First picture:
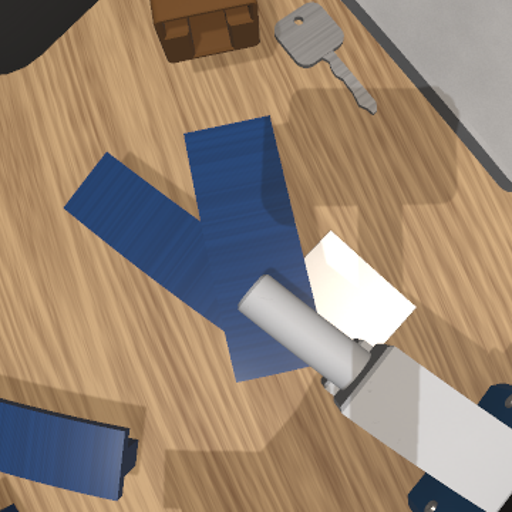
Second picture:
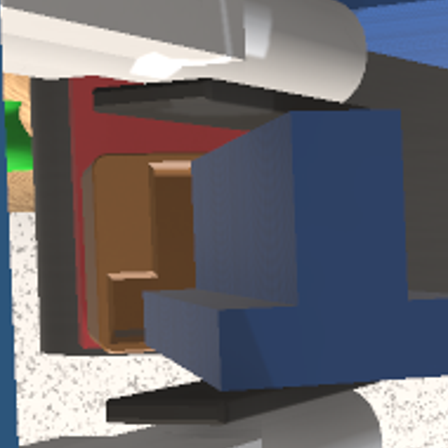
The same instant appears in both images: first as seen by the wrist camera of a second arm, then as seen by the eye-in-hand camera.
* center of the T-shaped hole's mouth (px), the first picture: [210, 34]
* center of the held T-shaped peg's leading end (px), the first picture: [229, 137]
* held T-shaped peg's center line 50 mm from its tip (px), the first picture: [266, 299]
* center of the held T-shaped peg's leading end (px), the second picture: [231, 250]
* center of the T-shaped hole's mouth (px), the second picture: [196, 250]
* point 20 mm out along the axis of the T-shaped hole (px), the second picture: [213, 249]
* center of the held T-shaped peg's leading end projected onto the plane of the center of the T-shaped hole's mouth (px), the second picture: [198, 251]
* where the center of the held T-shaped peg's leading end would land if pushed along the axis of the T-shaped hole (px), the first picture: [209, 34]

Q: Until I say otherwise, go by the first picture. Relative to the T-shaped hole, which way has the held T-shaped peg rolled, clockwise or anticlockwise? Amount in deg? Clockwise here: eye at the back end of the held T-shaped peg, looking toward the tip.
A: 0°

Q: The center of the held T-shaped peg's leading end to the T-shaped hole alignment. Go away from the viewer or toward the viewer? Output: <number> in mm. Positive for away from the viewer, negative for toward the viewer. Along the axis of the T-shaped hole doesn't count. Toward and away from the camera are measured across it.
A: 0

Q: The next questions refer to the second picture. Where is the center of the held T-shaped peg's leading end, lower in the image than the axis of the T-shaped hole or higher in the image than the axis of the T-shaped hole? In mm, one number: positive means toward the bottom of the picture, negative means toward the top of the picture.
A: 0
